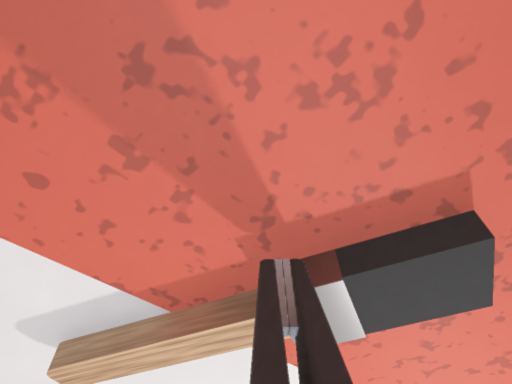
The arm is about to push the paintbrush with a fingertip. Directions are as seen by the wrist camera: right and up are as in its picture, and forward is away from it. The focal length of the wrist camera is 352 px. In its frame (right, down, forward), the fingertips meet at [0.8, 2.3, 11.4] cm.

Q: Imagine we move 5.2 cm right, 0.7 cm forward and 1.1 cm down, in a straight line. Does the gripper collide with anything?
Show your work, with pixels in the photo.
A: Path of the gripper's tip: [281, 262] to [432, 290]
Height above the table: 0.7 cm to 1.0 cm
After 0.6 cm, a finger hits the paintbrush at [320, 286].
Answer: Yes
